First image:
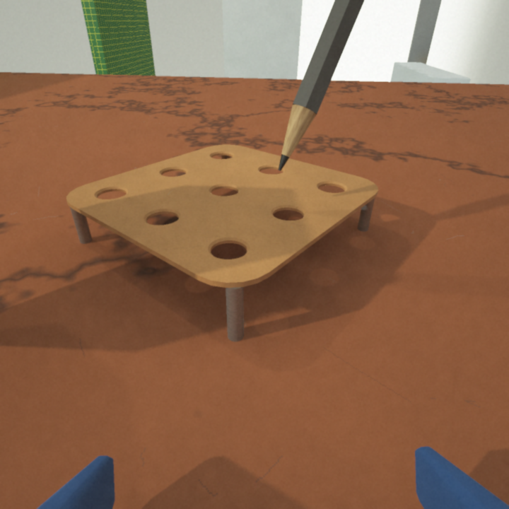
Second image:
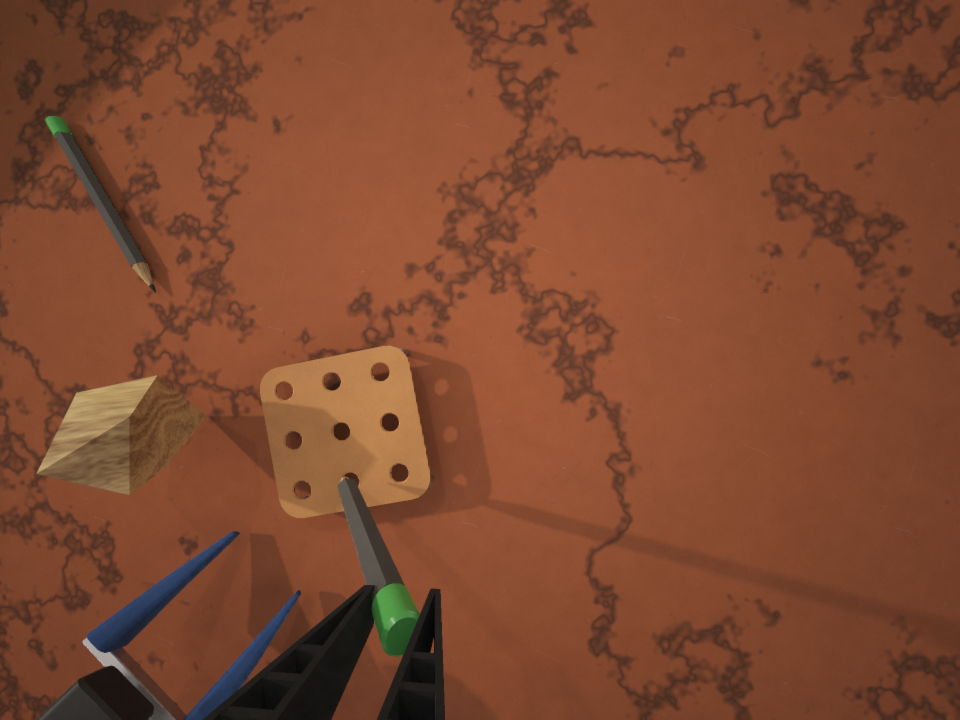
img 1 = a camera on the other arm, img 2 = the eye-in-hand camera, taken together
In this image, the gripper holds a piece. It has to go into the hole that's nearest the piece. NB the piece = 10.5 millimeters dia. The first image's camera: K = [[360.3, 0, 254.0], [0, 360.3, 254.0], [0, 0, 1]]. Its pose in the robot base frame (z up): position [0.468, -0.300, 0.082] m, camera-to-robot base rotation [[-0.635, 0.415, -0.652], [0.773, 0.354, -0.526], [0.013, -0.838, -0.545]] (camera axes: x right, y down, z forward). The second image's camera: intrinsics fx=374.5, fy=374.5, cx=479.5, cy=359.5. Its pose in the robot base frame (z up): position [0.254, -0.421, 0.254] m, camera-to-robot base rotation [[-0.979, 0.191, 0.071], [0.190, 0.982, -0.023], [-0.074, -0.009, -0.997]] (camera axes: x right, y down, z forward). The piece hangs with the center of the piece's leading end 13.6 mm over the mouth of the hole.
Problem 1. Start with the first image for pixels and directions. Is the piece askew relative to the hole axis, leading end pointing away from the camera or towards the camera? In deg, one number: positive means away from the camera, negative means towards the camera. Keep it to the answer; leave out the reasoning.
-23
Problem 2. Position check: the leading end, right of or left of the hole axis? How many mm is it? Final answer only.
4.3 mm left
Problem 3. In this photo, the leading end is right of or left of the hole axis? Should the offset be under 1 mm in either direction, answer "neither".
Left
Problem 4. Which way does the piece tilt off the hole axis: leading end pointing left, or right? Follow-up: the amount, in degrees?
20° left
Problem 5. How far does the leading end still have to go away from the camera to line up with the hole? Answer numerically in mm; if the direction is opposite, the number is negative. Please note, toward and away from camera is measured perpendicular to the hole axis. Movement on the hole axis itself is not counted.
-6.4
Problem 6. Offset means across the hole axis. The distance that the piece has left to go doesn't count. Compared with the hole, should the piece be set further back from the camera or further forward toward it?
Further forward
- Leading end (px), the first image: (279, 170)
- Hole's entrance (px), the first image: (288, 212)
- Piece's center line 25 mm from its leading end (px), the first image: (307, 102)
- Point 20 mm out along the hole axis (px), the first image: (292, 159)
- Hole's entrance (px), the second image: (350, 482)
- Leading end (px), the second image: (343, 476)
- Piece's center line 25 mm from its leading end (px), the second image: (347, 488)
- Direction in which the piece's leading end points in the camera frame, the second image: [-0.43, 0.03, 0.90]
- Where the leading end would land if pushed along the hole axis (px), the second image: (352, 470)
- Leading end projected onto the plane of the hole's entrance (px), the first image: (277, 204)
